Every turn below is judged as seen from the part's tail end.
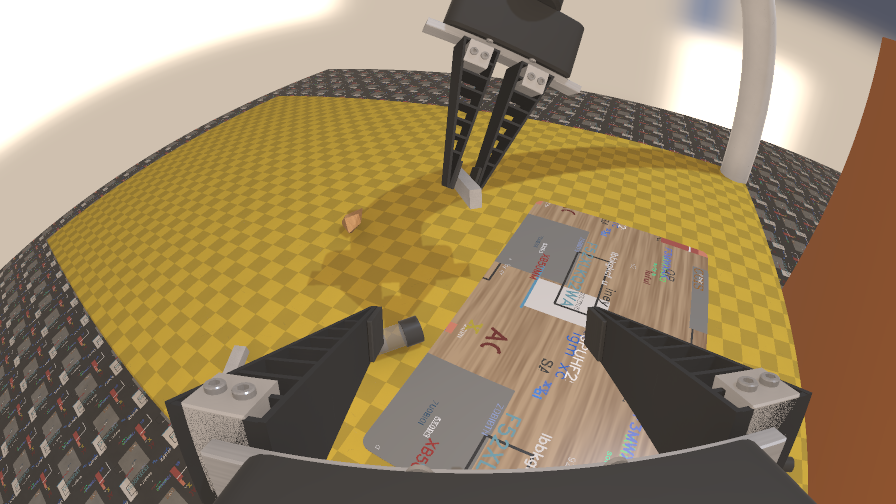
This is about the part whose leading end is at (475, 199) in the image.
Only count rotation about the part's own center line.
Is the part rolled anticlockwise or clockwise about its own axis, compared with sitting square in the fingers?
Clockwise
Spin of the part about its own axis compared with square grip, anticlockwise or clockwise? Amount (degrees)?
Clockwise, 26°
